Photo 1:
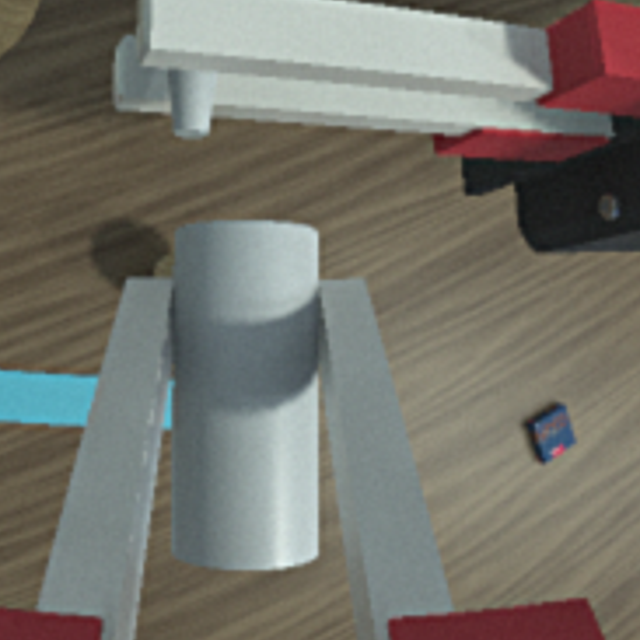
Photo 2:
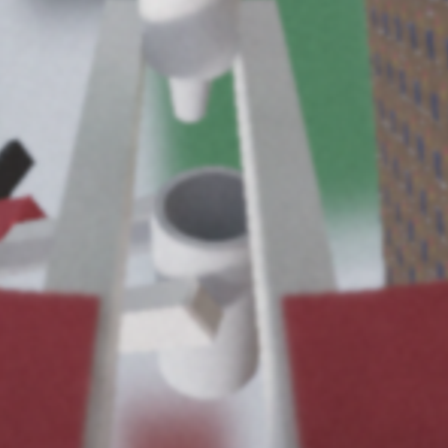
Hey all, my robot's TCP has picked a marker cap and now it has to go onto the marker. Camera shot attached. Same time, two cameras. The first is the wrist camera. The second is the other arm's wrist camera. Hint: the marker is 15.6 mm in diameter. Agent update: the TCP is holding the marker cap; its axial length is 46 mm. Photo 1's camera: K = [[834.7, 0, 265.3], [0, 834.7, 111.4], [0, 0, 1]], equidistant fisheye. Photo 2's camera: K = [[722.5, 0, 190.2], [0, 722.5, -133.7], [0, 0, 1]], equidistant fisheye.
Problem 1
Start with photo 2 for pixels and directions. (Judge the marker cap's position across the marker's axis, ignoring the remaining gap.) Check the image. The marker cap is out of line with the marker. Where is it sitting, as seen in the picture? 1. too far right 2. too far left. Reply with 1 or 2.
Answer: 1

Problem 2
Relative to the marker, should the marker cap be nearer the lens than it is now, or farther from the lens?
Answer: Farther

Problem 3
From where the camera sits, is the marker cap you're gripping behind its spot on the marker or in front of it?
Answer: In front
